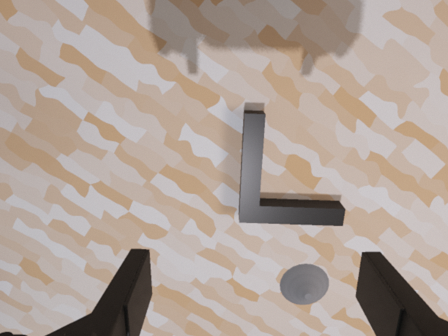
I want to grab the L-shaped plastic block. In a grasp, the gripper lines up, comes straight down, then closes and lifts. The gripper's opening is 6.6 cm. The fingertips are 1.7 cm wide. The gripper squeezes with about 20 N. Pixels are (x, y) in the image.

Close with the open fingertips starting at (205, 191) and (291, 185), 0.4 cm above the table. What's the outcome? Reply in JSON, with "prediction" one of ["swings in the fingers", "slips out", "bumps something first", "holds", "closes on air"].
{"prediction": "holds"}
